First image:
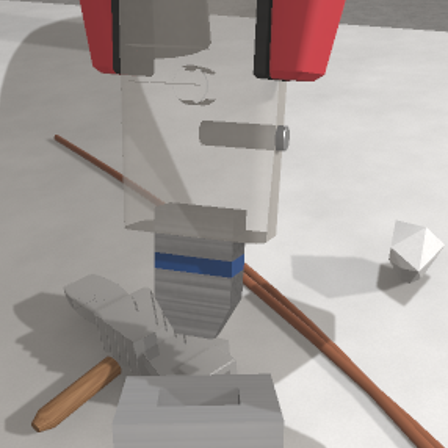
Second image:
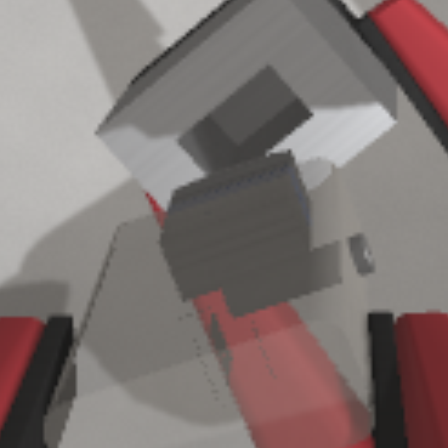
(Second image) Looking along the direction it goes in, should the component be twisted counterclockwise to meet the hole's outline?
Yes.
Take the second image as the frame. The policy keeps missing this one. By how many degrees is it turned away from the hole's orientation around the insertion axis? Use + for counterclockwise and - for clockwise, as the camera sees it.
-21°
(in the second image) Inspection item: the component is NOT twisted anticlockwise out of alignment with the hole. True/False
True
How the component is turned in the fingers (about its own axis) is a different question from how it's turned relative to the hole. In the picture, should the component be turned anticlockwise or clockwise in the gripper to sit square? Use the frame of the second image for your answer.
clockwise
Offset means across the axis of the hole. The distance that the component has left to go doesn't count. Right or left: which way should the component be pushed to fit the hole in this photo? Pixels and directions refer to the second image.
It should be pushed to the left.
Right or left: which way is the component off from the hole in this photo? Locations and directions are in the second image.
It's off to the right.
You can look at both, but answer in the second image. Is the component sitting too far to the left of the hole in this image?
No
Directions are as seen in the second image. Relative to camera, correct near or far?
Near
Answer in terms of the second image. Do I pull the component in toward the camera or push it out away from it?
Pull it in toward the camera, 0.9 mm.
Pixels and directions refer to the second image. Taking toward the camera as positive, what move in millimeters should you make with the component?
0.9 mm
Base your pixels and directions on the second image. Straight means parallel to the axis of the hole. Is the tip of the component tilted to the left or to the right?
The tip is tilted to the left.
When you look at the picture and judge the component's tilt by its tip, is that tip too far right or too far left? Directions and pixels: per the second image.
The tip is too far left.
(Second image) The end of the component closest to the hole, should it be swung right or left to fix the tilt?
It should be swung right.
